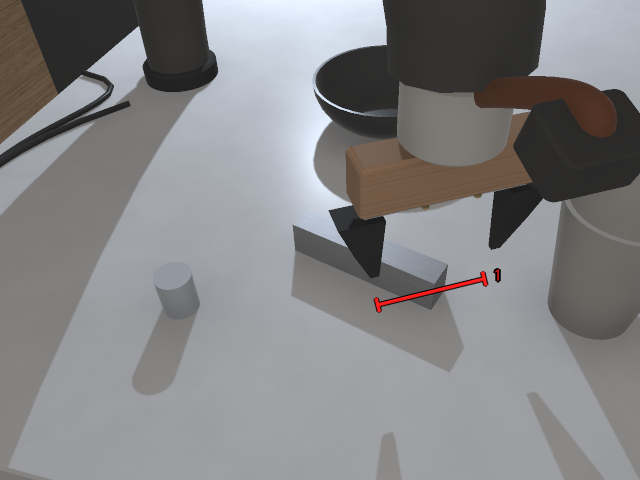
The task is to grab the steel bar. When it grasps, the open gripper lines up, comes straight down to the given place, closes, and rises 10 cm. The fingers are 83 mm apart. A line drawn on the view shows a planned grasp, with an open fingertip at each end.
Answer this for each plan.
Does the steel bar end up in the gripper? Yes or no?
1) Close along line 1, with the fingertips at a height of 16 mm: No
